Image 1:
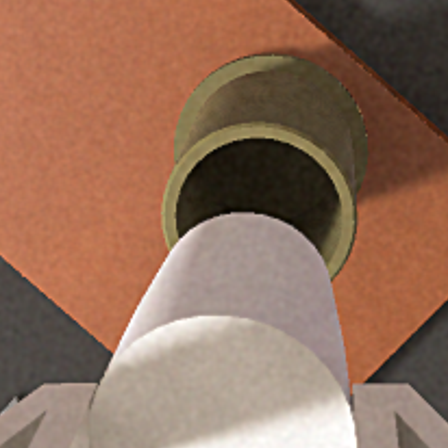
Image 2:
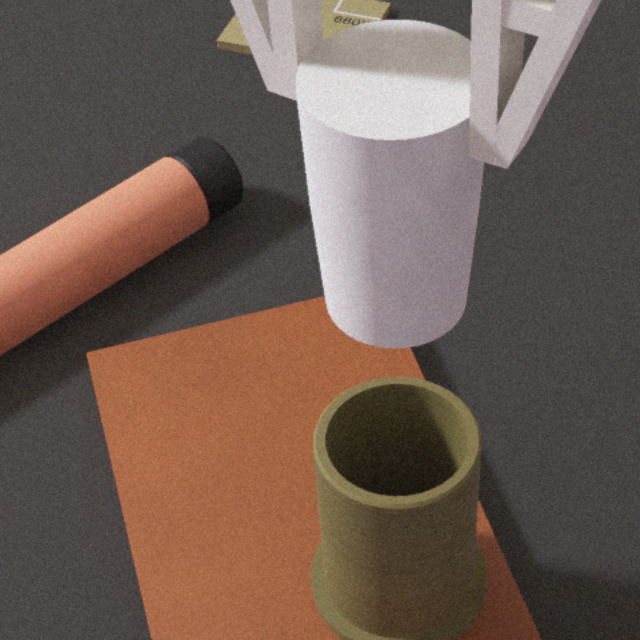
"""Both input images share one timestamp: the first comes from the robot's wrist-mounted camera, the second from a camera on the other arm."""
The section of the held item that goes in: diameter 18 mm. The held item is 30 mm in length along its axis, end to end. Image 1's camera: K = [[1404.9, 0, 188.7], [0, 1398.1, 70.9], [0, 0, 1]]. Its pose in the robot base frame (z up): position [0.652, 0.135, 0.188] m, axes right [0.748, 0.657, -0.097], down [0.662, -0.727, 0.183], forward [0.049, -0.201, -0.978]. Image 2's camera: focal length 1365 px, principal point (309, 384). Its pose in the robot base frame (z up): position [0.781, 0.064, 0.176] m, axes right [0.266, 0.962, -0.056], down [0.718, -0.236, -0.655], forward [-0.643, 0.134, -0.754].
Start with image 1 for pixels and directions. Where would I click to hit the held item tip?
(245, 296)

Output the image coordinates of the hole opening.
(258, 218)

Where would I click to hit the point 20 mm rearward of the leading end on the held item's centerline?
(230, 383)

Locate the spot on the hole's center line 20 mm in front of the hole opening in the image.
(248, 277)

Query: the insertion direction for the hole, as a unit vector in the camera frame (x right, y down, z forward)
[0.10, -0.18, 0.98]

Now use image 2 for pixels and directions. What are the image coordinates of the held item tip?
(396, 296)

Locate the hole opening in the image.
(397, 438)

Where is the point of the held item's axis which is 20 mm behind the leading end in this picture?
(394, 160)

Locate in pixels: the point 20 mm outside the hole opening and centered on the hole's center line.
(395, 331)

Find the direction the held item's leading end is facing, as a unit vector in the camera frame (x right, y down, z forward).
[0.06, 0.65, 0.76]

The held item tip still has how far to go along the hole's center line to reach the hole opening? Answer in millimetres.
25.7 mm

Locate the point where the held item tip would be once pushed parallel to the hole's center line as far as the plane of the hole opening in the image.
(397, 437)

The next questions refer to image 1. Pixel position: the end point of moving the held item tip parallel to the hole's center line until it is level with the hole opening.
(258, 217)

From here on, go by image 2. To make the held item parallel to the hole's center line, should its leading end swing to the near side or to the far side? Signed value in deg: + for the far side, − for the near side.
0

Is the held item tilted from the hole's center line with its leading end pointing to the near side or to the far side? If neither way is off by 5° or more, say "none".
none

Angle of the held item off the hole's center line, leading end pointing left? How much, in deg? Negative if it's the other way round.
0
